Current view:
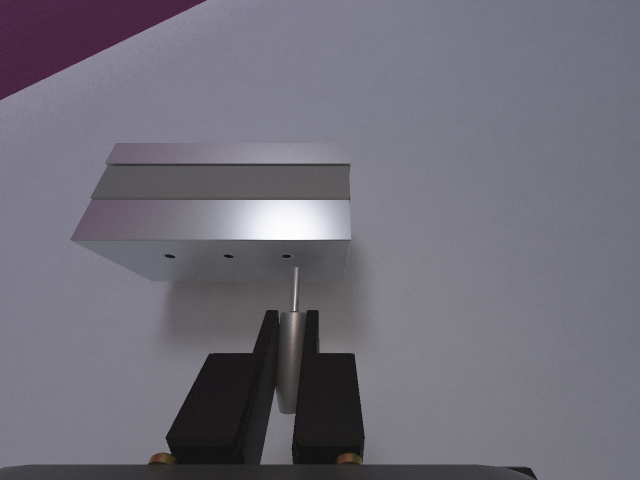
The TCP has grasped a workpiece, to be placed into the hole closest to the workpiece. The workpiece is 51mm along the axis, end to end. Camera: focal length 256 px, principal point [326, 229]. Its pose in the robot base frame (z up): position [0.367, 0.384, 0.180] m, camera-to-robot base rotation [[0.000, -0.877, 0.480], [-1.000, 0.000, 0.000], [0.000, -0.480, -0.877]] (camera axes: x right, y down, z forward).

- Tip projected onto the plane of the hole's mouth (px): [297, 250]

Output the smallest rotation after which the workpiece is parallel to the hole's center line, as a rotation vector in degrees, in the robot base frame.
[0, 11, 1]

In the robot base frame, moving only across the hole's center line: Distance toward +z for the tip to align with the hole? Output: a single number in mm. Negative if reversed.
-6.5

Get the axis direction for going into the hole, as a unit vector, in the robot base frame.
[1.00, 0.00, 0.00]

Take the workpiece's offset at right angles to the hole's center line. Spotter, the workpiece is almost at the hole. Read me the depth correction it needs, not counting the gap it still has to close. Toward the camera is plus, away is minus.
-7.2 mm

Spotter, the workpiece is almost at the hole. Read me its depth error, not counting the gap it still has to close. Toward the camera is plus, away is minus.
+7.2 mm
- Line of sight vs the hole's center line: 68°
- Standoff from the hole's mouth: 7.5 mm

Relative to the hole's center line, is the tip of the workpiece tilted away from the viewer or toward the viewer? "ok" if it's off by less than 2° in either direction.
Toward

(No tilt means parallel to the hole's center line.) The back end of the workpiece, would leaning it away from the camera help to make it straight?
No

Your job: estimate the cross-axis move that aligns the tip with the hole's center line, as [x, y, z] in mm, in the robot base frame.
[0.0, 5.5, -6.5]
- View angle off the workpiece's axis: 80°
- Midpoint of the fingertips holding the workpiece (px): [294, 331]
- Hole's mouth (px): [286, 256]
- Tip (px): [296, 266]

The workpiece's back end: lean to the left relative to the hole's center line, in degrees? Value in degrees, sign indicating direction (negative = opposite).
-1
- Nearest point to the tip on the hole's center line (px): [285, 272]
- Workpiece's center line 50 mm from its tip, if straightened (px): [287, 414]
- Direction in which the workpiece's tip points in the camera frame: [0.02, -0.95, 0.31]

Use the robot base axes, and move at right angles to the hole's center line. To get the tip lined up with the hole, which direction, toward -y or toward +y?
+y
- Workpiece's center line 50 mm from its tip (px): [289, 407]
